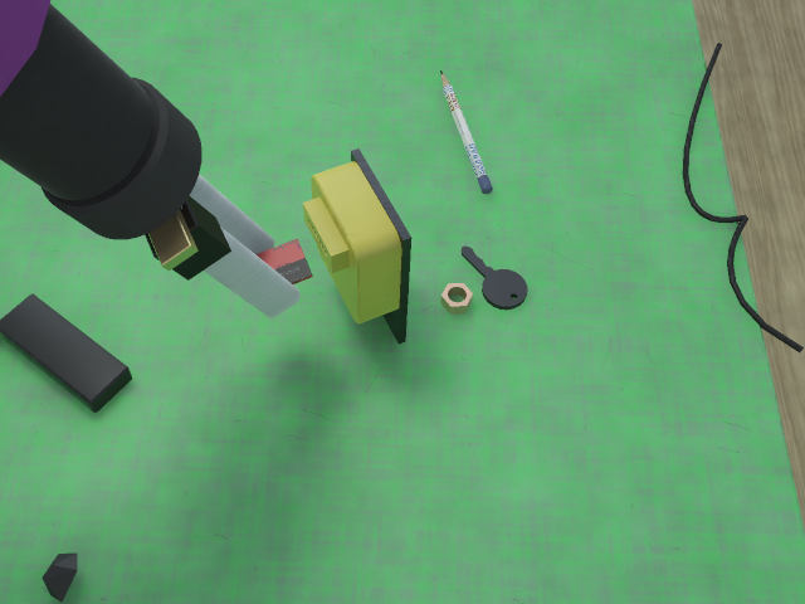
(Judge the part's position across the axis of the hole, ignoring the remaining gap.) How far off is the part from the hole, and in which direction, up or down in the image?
7 mm down
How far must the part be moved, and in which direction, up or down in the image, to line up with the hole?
7 mm up
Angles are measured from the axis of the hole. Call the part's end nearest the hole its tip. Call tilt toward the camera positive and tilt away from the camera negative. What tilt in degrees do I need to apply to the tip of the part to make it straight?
-10°
